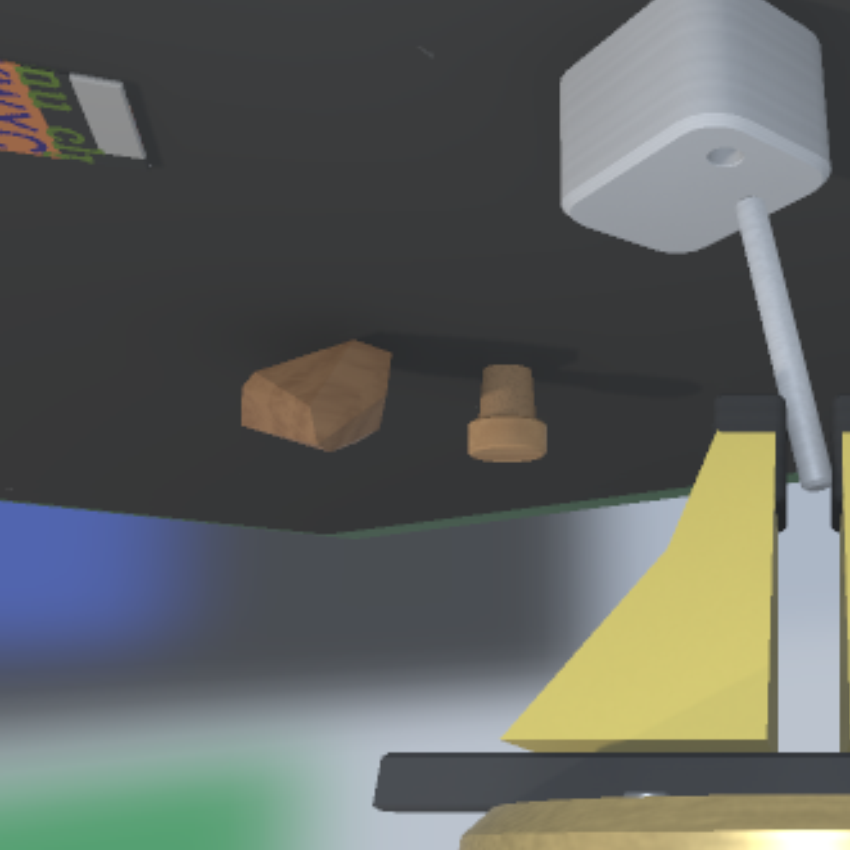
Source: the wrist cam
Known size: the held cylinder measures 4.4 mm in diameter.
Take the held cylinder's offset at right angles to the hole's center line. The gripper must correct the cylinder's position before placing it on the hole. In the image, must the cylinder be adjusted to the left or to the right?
To the left

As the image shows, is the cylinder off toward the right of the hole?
Yes

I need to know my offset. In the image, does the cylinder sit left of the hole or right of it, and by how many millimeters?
Right of it, 3 mm

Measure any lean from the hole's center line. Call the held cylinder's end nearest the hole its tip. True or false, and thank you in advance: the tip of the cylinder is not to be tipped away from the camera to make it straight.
True

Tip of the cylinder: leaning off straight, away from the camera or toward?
Away

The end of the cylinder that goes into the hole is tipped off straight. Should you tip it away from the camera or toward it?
toward

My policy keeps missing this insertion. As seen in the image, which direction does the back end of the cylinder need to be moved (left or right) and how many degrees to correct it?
Left, 9 degrees

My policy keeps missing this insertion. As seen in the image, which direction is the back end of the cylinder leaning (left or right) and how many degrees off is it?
Right, 9 degrees
